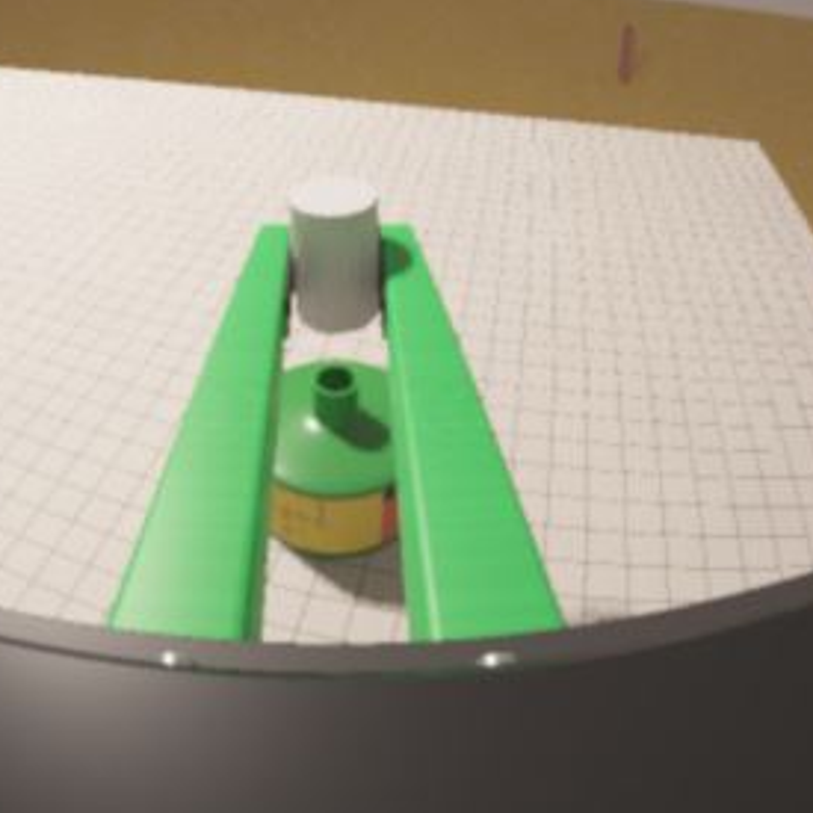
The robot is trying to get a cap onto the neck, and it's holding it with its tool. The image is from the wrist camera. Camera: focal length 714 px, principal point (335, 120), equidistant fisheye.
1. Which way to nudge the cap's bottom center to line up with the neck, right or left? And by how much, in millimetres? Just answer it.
Left, 0.5 mm
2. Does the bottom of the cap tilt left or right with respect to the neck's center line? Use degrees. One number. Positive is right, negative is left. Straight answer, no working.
+2
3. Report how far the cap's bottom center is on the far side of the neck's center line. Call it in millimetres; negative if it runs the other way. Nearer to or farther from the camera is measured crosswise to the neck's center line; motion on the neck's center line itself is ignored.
-12.6
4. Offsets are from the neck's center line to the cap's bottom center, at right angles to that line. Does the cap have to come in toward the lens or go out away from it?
out
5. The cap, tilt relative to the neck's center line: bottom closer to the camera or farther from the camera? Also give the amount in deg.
Closer, 3°
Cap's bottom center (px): (337, 310)
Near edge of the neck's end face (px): (335, 395)
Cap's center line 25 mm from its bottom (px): (333, 214)
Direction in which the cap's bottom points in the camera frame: [0.04, 0.94, 0.34]
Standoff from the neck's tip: 33.9 mm
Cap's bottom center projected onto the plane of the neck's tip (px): (337, 412)
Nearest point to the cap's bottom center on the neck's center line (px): (335, 278)
